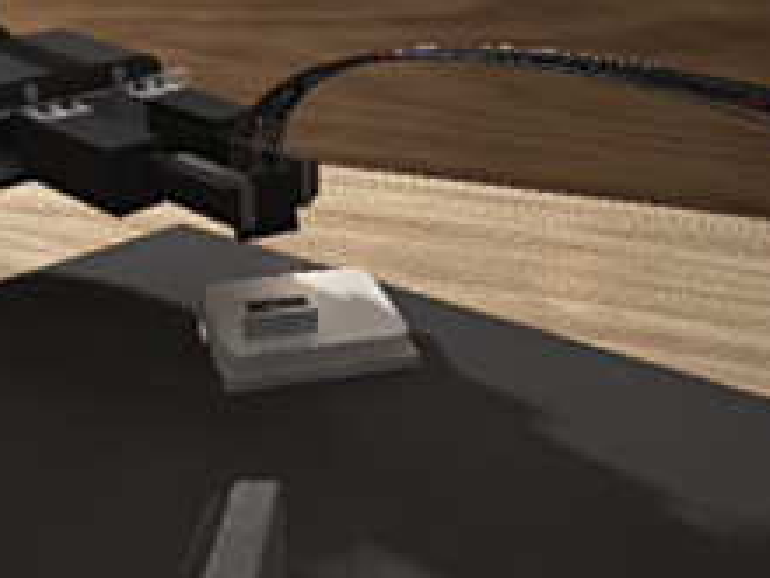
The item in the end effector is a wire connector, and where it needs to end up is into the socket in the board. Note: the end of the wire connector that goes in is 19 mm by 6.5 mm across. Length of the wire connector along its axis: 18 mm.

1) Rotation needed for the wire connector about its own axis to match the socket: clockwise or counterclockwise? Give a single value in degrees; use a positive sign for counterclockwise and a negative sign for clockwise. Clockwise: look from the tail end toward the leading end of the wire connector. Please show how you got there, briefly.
Across its leading end, its midline runs from (236, 240) to (298, 228)
Matched to the socket, that would run from (237, 240) to (298, 228)
So it's rolled about 1° clockwise
Answer: 1
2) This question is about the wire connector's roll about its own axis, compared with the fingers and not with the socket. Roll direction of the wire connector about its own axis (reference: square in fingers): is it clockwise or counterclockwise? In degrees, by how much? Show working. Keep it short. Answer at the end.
Across its leading end, its midline runs from (236, 240) to (298, 228)
Square in the fingers, that would run from (244, 244) to (290, 224)
So it's rolled about 32° clockwise
Answer: clockwise, 32 deg
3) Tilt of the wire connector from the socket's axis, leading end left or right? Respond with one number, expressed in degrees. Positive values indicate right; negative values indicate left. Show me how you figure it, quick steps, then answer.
Leading end at (267, 234)
10 mm back along its center line: (262, 201)
If it were straight, that would be at (266, 201)
The difference has a component of 3.8 px left
At about 3.42 px/mm, that's 3.8 / 3.42 = 1.1 mm
Its tail end leans asin(1.1 / 10) = 6° that way, so its leading end points right
Answer: 6
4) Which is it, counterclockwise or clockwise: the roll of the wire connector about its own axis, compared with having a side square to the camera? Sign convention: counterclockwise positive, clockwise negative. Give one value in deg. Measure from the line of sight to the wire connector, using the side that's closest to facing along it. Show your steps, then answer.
Across its leading end, its midline runs from (236, 240) to (298, 228)
Square to the camera, that would run from (236, 238) to (299, 229)
So it's rolled about 9° counterclockwise
Answer: 9
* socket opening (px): (277, 304)
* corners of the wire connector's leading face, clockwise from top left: (234, 236), (296, 225), (301, 231), (238, 243)
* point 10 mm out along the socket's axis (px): (275, 274)
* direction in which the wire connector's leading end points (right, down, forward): [0.08, 0.82, 0.57]
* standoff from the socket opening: 21.2 mm
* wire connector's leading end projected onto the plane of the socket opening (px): (270, 298)
